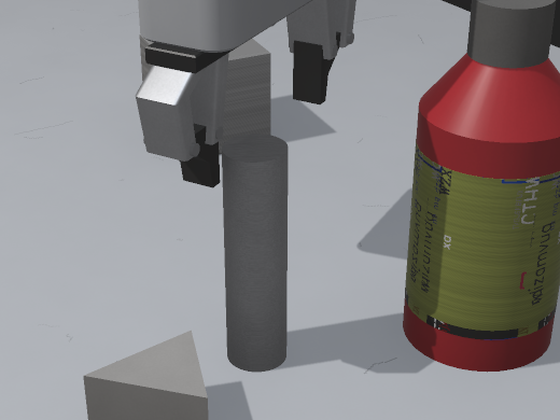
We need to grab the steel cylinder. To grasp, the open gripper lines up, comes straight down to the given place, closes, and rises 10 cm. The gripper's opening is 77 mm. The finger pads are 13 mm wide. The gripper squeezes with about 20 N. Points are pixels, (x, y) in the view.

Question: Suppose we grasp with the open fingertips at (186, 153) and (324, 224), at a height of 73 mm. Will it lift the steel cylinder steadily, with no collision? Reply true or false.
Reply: true
